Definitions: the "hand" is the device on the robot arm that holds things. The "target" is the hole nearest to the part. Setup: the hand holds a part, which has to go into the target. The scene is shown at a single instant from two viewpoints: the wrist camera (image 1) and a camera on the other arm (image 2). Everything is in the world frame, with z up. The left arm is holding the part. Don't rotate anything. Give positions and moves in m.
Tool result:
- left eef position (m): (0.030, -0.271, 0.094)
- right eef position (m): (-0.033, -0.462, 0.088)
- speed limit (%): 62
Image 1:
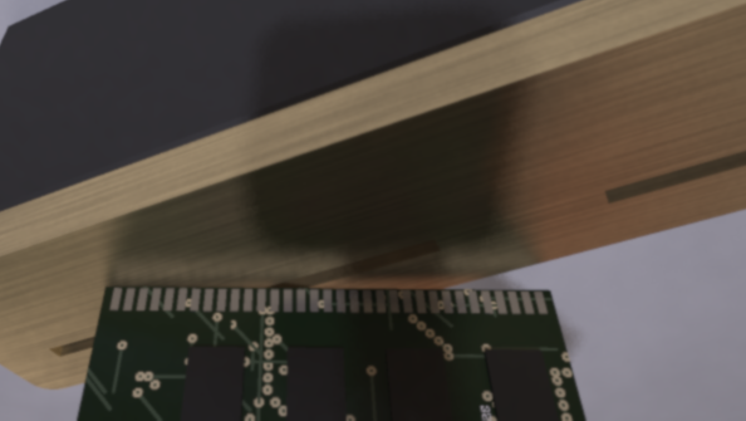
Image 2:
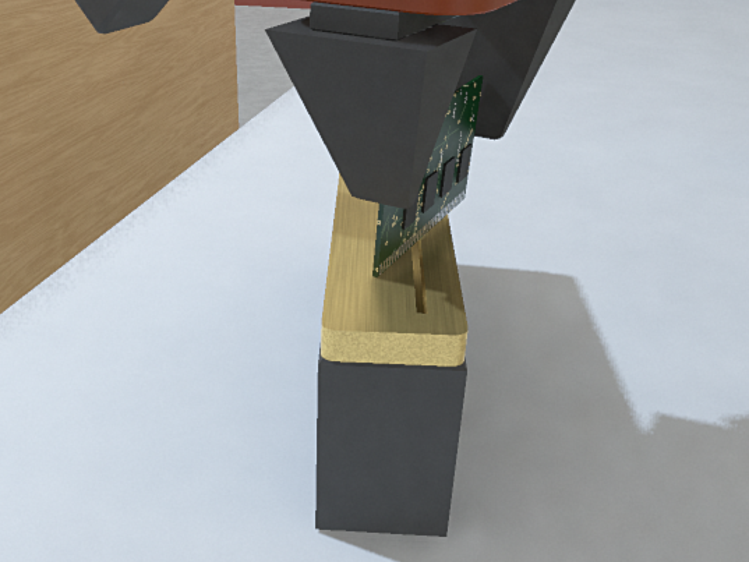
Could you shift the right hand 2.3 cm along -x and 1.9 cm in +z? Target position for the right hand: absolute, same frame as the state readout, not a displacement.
(-0.056, -0.462, 0.107)
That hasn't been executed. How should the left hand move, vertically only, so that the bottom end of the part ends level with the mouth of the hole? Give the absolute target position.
(0.030, -0.271, 0.093)
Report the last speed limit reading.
62%
